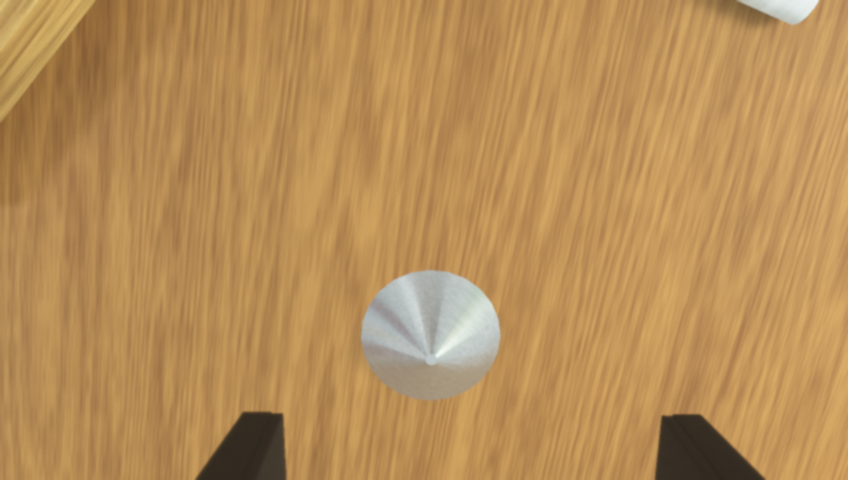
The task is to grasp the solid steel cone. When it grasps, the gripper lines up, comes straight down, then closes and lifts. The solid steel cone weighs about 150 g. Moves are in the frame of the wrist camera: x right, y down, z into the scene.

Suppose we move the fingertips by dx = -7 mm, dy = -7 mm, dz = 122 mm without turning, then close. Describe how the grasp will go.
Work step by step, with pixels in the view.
Open fingertips: (338, 334) and (522, 335)
Their height above the table: 14 mm
Way in: clear.
The fingers overlap it by 7 mm from their tips.
They meet a corner or a slope.
That's too steep for friction to hold.
Answer: It slips out of the fingers as they lift.

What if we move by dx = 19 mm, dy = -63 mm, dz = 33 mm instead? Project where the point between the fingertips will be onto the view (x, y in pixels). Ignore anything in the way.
(541, 159)
